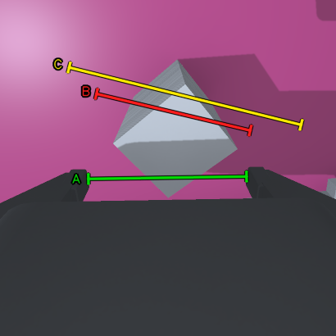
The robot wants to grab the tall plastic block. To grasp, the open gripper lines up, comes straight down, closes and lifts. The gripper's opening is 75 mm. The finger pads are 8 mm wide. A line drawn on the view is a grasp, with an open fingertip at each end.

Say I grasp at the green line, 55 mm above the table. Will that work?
No.
